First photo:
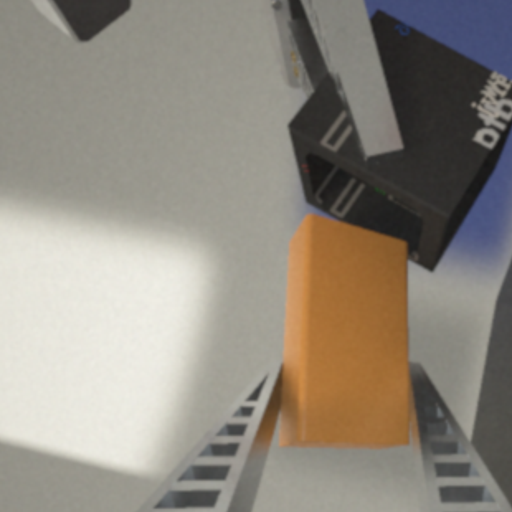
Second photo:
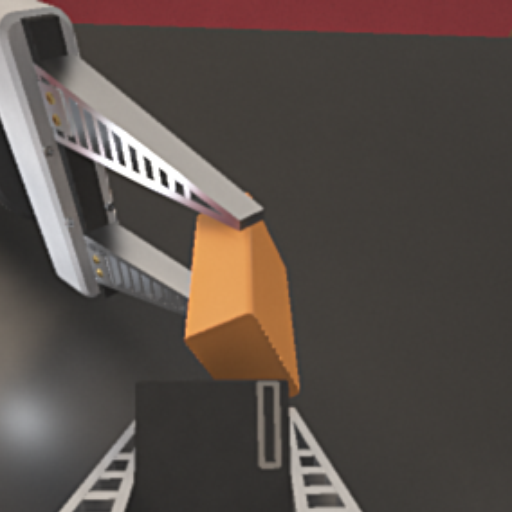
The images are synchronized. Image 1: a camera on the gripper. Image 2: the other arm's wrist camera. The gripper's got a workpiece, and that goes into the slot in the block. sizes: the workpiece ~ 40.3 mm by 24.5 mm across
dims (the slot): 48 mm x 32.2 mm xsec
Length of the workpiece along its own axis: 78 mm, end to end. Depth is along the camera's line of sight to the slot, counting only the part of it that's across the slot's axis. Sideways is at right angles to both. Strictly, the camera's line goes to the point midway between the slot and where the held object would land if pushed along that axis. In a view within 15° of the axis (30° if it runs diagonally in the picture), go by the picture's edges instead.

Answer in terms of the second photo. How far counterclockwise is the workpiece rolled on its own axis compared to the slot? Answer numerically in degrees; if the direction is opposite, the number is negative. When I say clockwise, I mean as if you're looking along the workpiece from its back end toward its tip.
-26

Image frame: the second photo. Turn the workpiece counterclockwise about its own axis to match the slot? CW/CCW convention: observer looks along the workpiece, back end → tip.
Yes

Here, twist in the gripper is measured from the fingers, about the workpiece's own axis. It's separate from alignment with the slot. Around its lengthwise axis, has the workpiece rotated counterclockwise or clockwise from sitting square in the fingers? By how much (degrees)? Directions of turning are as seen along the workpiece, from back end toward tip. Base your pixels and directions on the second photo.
Clockwise, 26°

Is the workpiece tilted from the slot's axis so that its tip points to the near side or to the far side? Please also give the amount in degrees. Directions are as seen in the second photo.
Near side, 30°

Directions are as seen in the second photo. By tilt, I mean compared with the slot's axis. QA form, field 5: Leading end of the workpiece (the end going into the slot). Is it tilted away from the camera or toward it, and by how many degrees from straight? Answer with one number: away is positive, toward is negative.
-30°

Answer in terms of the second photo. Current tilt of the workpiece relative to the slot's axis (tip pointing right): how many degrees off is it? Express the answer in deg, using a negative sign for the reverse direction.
-1

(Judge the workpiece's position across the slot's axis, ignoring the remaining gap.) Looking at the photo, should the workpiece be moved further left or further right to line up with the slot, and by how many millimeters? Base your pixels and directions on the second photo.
Further left, 8.1 mm

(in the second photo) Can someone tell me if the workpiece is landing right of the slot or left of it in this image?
It's landing right of it.
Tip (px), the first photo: (348, 243)
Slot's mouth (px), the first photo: (364, 208)
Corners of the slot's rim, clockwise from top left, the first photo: (303, 147), (425, 214), (415, 260), (314, 203)
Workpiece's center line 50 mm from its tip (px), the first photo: (346, 368)
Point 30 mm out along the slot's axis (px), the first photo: (322, 271)
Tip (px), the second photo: (246, 368)
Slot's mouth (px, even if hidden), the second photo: (222, 402)
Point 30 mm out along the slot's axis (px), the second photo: (221, 317)
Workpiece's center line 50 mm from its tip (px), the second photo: (244, 282)
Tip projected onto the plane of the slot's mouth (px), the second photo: (246, 402)
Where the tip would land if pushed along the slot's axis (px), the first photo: (363, 220)

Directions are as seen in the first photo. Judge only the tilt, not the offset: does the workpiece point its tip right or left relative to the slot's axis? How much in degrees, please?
Left, 28°

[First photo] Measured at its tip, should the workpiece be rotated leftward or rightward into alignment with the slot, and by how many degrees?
Rightward, 28°
